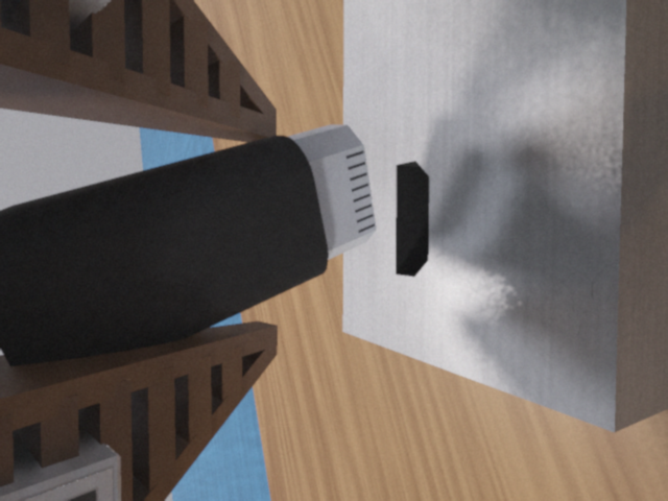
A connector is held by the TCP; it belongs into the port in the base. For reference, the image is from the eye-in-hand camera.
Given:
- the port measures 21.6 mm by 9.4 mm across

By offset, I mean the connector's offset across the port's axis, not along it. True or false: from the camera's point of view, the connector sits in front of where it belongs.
False
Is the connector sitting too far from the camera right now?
Yes
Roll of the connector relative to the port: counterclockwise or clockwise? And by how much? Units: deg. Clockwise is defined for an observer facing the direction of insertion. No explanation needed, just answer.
12° clockwise
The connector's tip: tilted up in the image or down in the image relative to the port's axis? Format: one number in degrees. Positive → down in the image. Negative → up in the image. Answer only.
-20
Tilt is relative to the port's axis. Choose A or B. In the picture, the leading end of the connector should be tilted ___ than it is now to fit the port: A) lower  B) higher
A
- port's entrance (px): (411, 219)
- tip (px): (355, 185)
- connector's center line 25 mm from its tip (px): (221, 235)
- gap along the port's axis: 12.4 mm
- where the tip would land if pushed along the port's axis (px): (411, 189)
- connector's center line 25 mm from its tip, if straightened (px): (210, 175)
